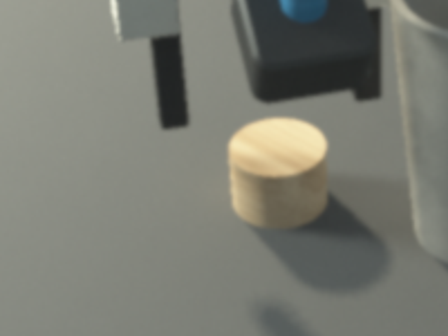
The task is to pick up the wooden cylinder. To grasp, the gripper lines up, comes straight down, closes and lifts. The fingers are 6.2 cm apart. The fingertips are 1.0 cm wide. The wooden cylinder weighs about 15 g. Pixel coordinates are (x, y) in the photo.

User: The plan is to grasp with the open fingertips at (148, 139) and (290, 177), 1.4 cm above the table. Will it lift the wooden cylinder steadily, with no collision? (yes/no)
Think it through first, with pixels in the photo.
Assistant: Way in: a finger hits the wooden cylinder at (307, 166).
Answer: no
